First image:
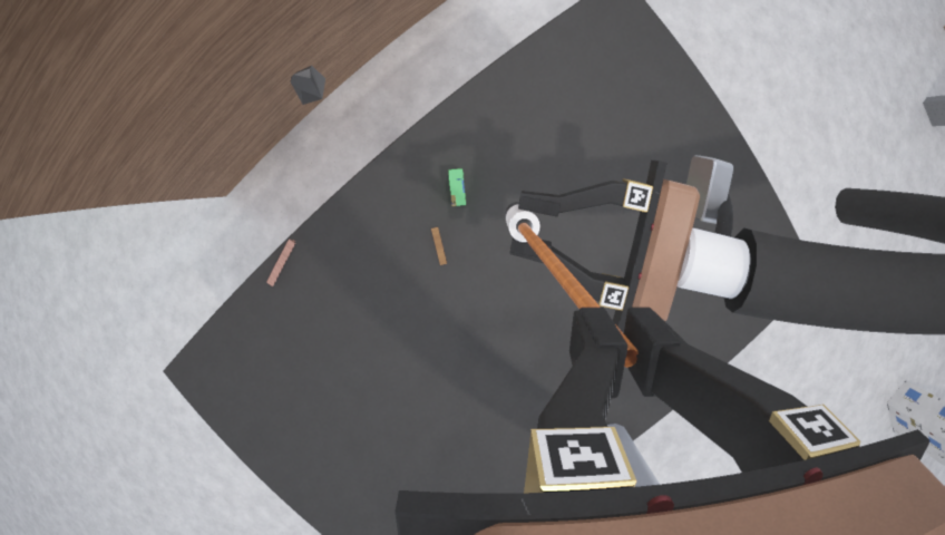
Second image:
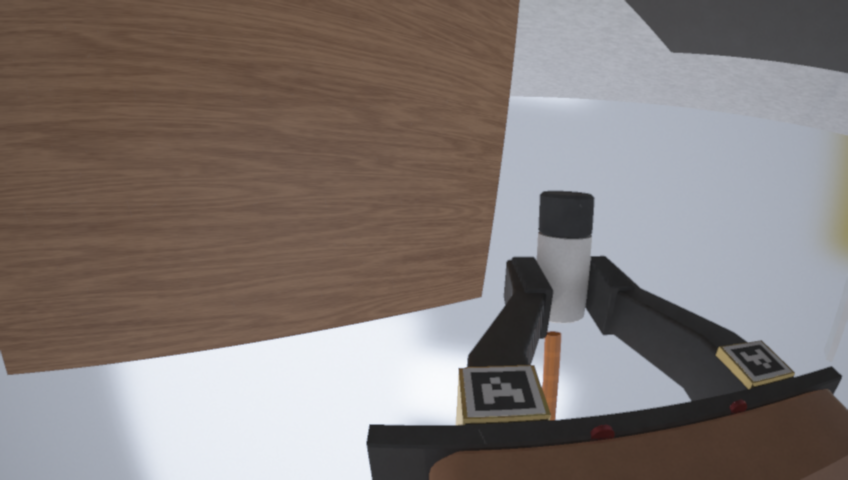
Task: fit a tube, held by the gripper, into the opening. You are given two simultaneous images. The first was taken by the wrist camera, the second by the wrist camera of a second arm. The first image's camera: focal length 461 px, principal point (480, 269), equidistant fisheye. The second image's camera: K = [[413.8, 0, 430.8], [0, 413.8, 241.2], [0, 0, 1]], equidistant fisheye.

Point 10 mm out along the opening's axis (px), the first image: (526, 230)
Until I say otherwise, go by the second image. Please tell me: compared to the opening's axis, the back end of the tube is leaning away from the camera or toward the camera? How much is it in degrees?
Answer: 6 deg toward
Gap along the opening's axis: 9.4 mm
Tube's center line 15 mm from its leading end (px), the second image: (551, 368)
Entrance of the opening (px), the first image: (524, 226)
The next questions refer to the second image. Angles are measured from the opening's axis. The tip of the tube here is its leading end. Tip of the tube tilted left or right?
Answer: Left
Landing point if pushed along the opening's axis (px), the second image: (555, 311)
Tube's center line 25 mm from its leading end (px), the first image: (532, 239)
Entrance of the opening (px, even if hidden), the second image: (558, 313)
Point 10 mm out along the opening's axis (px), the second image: (555, 336)
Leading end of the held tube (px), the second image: (553, 333)
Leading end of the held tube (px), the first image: (523, 228)
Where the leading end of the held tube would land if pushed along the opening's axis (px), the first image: (522, 225)
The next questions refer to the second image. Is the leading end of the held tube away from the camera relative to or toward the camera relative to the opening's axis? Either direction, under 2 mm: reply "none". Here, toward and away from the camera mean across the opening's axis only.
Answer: none
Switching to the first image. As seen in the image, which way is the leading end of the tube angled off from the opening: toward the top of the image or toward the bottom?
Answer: top
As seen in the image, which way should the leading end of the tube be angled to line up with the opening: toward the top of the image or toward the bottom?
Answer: bottom
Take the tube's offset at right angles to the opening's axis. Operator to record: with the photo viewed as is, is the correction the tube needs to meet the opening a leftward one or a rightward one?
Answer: Rightward
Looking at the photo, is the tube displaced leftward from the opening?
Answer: Yes
